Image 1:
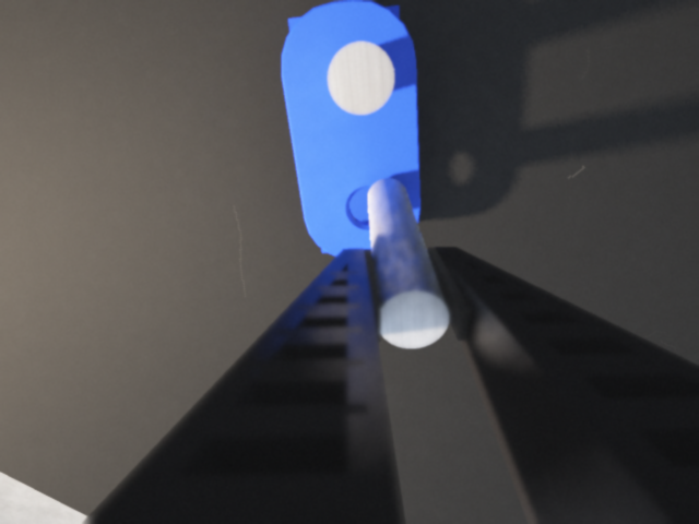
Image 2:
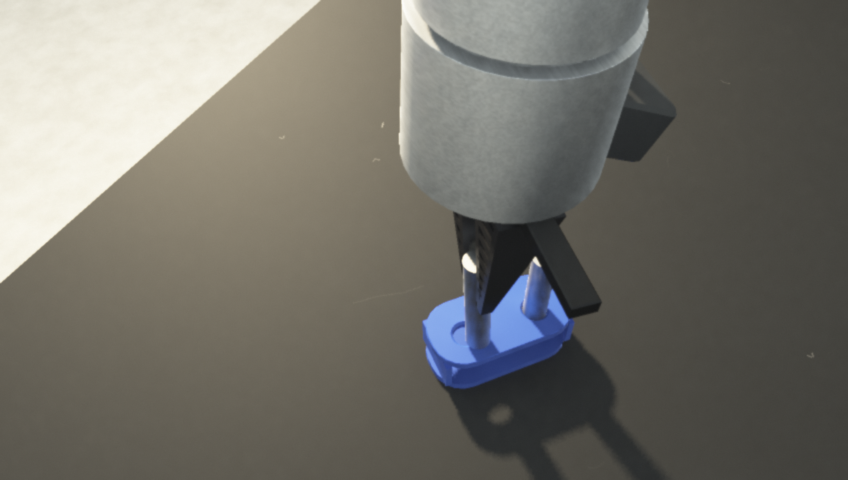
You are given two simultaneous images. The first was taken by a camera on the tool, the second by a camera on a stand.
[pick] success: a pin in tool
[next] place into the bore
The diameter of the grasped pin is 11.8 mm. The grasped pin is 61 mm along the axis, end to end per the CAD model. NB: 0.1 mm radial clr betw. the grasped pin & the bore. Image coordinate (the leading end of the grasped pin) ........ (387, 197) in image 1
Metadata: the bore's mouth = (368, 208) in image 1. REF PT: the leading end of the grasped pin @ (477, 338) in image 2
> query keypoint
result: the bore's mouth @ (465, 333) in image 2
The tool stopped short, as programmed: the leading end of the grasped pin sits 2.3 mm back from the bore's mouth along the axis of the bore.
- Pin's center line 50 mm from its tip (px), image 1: (405, 286)
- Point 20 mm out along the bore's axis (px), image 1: (371, 231)
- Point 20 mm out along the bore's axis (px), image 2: (467, 310)
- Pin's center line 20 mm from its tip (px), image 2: (477, 315)
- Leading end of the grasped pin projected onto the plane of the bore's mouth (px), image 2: (477, 340)
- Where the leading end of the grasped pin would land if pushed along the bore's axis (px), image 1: (386, 195)

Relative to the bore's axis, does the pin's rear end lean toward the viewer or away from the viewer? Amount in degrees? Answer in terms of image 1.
Away, 3°

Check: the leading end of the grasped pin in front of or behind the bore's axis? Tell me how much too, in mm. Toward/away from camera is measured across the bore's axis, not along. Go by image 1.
In front, 2.8 mm

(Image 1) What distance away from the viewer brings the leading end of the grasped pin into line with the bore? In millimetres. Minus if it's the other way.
2.8
